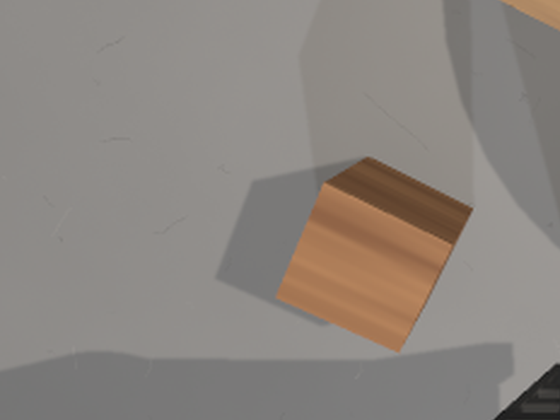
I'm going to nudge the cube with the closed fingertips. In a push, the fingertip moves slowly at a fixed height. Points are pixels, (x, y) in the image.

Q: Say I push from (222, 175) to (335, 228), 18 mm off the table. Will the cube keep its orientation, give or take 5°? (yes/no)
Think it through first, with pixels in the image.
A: In the image, it goes mostly right.
The center of mass is at (382, 249).
The push's line passes through the center of mass.
Pushing right, through the center of mass, slides it with almost no turn.
Answer: yes
